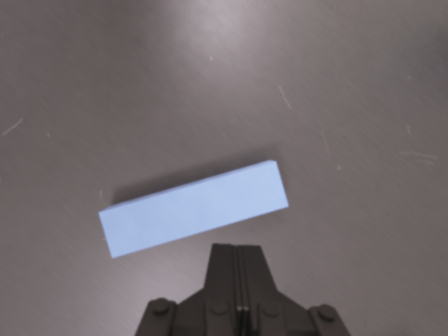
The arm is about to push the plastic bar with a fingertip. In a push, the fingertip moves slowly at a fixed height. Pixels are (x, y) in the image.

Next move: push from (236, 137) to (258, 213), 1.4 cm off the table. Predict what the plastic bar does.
It slides, and turns clockwise by about 35° (seen from above).
